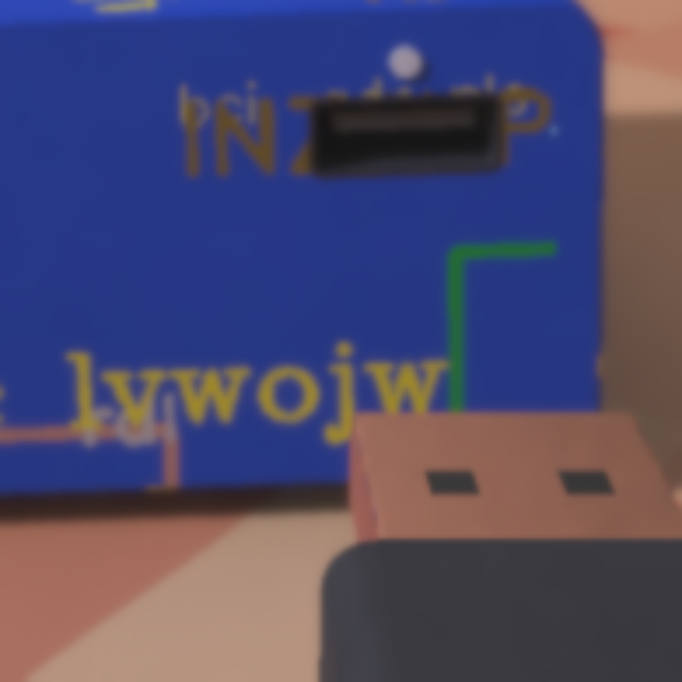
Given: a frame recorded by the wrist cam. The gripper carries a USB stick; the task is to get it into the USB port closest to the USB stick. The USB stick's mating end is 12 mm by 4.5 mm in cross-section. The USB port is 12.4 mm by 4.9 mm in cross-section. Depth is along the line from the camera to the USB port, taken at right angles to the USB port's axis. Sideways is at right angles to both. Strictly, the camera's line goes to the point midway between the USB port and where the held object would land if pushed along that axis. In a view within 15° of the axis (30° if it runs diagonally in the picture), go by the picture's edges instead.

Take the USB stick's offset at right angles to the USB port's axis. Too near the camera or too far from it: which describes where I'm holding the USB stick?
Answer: Too near the camera.
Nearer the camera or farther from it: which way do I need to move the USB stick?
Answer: Farther from it.
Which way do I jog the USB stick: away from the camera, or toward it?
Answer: away
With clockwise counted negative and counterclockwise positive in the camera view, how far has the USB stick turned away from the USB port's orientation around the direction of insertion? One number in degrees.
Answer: -2°
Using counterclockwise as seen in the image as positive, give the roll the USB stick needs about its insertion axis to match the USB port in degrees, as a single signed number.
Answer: 2
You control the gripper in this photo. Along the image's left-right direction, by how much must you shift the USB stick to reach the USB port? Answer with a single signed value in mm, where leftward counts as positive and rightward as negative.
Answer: -2.0 mm
